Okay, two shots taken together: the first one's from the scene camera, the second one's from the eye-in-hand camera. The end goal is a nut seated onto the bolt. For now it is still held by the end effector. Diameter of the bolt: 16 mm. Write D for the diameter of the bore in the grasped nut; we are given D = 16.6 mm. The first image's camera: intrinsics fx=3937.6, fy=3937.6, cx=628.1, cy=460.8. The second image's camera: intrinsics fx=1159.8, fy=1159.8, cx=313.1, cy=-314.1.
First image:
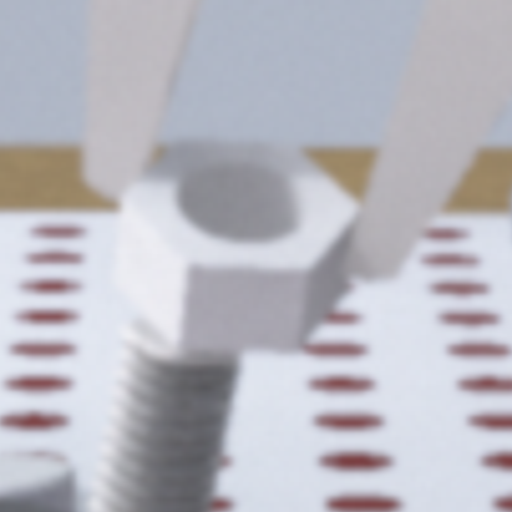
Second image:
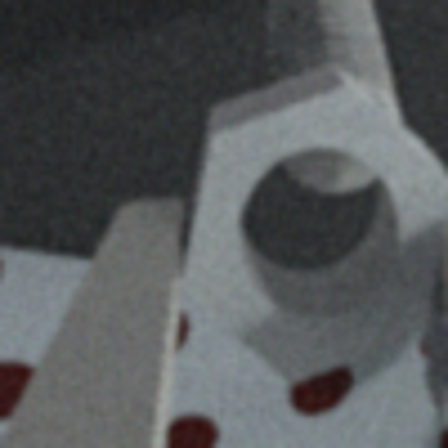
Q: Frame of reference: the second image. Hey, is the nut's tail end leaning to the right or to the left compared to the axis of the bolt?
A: right

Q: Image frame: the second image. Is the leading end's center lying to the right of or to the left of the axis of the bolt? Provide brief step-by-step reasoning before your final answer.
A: Leading end at [307, 193], bolt at [338, 138]
Gap along the axis ≈ 6.7 mm
Pushed straight on, it lands at [303, 157]
Its miss has a component of 37.8 px to the left
Scale that way ≈ 8.36 px/mm
Offset = 37.8 / 8.36 = 4.5 mm
Answer: left

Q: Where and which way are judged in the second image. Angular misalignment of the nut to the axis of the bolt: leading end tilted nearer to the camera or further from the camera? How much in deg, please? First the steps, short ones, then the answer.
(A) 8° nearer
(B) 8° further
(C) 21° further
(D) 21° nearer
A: If it were straight, the nut would be seen about 37° from end-on
It's seen about 16° from end-on
Its tail end leans 37 - 16 = 21° nearer to the camera, so its leading end points further from the camera
Answer: C

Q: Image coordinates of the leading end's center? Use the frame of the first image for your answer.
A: [232, 289]

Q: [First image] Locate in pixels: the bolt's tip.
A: [185, 335]

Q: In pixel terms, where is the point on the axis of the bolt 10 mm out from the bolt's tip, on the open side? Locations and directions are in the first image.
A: [200, 260]

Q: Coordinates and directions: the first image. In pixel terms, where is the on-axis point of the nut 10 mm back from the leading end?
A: [239, 225]

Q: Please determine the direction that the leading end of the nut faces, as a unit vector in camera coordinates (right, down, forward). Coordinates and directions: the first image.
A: [-0.16, 0.76, 0.64]

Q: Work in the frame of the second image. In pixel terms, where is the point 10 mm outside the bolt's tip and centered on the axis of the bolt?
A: [347, 193]

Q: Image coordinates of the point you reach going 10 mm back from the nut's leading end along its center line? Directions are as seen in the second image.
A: [316, 221]

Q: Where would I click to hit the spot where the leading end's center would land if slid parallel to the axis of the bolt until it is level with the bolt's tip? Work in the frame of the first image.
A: [221, 338]

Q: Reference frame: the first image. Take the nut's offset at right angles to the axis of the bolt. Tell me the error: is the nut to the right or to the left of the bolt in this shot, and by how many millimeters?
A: To the right, 4.5 millimeters

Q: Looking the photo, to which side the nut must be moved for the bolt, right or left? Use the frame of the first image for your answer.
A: Left
